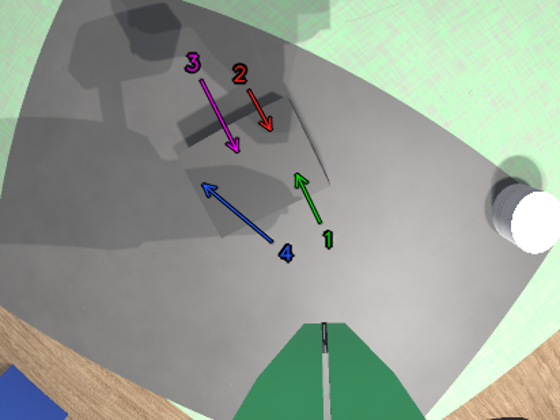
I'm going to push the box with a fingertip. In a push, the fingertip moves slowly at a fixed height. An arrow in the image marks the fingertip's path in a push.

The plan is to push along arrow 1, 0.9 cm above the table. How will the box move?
It slides, and turns counterclockwise by about 10° (seen from above).
